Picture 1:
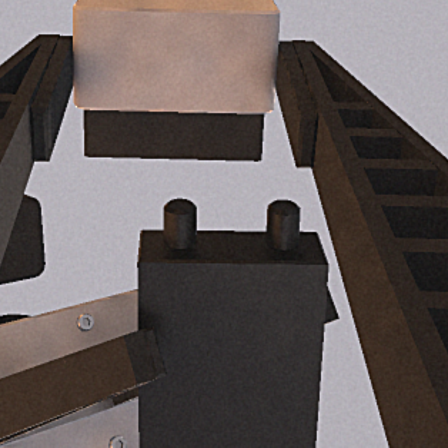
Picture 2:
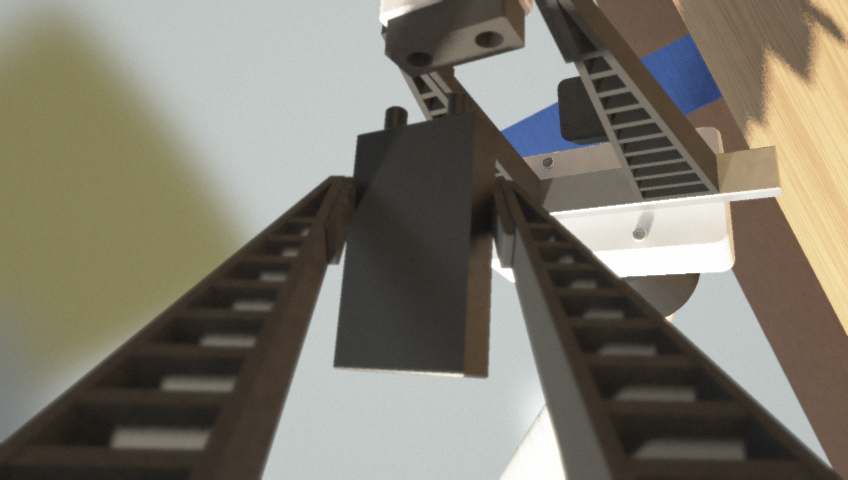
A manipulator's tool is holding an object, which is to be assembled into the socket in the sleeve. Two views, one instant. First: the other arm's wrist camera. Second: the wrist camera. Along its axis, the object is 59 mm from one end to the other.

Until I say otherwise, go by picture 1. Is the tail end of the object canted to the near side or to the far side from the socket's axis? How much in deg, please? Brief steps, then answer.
Tip at (232, 204)
30 mm back along its center line: (227, 365)
If it were straight, that would be at (224, 367)
The difference has a component of 1.8 px to the far side
At about 3.61 px/mm, that's 1.8 / 3.61 = 0.5 mm
Its tail end leans asin(0.5 / 30) = 1° that way, so its tip points to the near side
Answer: 1 deg to the far side
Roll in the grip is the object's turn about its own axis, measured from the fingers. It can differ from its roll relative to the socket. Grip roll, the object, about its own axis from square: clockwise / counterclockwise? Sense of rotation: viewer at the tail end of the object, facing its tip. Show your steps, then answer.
Across its tip, its midline runs from (164, 203) to (300, 205)
Square in the fingers, that would run from (173, 219) to (285, 190)
So it's rolled about 31° counterclockwise
Answer: Counterclockwise
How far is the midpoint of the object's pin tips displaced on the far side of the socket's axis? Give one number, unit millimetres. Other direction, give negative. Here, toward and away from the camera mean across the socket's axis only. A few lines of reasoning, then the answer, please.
Picture 1: tip at (232, 204), socket at (173, 146)
Picture 2: tip at (427, 103), socket at (453, 50)
Let g be the gap along the axis, d the offset away from picture 1's camera, and s the offset to the right in picture 1
s ≈ 9.8 mm
In picture 1 it looks 8.9 mm out along the axis: 0.94 g - 0.35 d + 0.01 s = 8.9
In picture 2 it looks -5.4 mm across the axis (right is positive): -0.52 d - 0.86 s = -5.4
Solving: g = 7.2 mm, d = -5.8 mm
Answer: -5.8
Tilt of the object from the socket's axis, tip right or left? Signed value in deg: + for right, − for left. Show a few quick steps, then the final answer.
Tip at (232, 204)
30 mm back along its center line: (227, 365)
If it were straight, that would be at (224, 367)
The difference has a component of 2.9 px right
At about 5.91 px/mm, that's 2.9 / 5.91 = 0.5 mm
Its tail end leans asin(0.5 / 30) = 1° that way, so its tip points left
Answer: -1
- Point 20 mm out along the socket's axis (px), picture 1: (170, 256)
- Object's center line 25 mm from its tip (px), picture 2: (420, 209)
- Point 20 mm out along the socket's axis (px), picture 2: (450, 137)
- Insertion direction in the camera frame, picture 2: [0.04, -0.97, 0.25]
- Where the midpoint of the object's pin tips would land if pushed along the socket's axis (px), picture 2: (428, 74)
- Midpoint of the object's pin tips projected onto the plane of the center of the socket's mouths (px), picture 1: (234, 161)
